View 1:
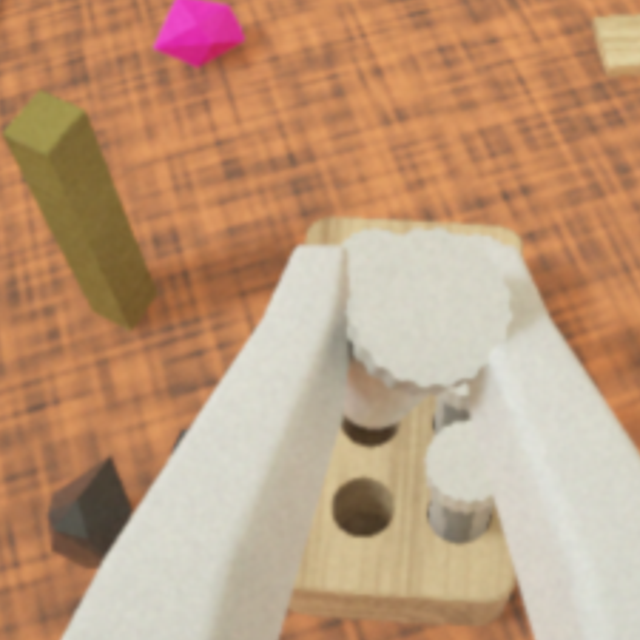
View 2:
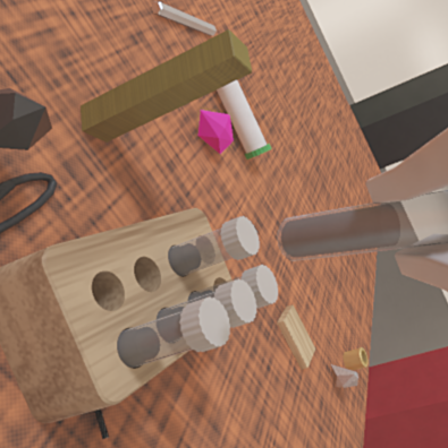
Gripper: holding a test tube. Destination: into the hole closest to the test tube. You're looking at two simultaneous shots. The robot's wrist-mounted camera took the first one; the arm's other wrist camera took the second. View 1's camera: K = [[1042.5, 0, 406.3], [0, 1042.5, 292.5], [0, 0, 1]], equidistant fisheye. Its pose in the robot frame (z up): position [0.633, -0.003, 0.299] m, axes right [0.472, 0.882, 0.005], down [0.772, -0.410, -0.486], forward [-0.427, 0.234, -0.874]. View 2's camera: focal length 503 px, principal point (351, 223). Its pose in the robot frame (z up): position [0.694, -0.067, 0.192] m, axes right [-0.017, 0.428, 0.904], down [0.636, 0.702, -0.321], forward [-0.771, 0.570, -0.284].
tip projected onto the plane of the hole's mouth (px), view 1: (381, 516)
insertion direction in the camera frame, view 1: [-0.01, 0.49, 0.87]

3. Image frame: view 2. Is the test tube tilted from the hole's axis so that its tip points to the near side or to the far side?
far side

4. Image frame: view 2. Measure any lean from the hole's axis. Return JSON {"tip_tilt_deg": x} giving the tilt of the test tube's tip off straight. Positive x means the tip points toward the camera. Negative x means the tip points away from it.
{"tip_tilt_deg": -15.3}
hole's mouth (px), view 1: (362, 507)
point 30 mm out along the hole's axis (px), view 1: (358, 469)
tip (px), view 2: (290, 239)
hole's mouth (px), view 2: (108, 290)
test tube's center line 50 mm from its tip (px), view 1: (407, 340)
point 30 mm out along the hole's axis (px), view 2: (167, 269)
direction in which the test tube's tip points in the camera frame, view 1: [-0.12, 0.22, 0.97]

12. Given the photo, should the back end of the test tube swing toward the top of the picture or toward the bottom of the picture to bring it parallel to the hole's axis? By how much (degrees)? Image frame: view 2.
up, 8.7°

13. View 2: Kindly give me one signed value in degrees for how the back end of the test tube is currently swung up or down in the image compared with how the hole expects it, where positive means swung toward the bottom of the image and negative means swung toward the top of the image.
+8.7°
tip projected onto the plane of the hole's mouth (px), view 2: (110, 303)
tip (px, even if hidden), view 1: (374, 387)

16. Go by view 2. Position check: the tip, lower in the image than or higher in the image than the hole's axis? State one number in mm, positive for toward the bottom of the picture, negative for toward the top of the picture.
5.2
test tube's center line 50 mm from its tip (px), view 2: (418, 220)
